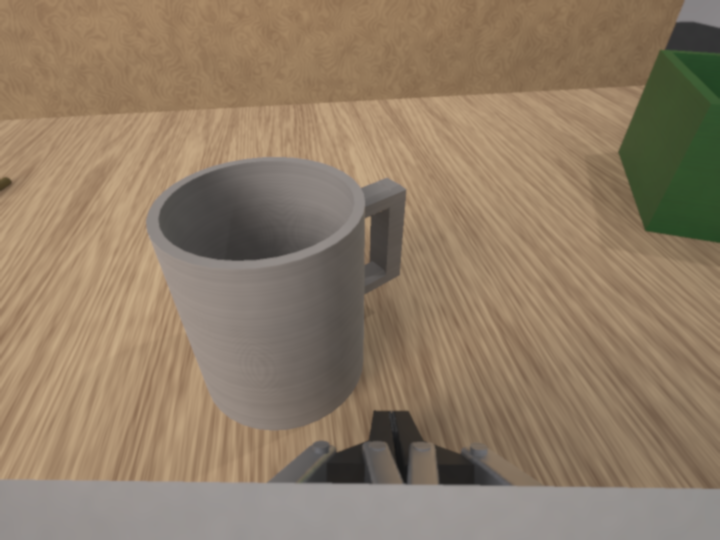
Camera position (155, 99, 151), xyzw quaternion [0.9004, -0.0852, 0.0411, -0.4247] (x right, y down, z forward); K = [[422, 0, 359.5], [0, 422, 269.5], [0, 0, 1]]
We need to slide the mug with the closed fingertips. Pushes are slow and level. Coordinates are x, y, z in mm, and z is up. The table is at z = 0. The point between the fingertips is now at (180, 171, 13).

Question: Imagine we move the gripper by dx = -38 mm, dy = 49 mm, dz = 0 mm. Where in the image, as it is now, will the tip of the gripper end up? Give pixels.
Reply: (275, 346)

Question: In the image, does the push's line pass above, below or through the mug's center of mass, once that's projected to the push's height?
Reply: Below it

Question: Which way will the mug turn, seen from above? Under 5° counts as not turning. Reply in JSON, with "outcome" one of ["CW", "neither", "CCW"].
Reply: {"outcome": "CW"}

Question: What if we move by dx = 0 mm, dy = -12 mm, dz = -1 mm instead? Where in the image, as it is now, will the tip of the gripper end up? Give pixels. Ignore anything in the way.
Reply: (399, 472)

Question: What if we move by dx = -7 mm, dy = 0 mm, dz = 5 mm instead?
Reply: (370, 434)

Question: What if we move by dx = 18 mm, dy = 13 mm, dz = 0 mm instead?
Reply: (429, 397)

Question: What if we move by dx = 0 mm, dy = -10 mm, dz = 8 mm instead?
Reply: (398, 453)

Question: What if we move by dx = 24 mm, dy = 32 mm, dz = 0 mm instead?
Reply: (428, 355)

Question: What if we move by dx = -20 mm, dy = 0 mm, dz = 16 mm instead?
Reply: (332, 423)
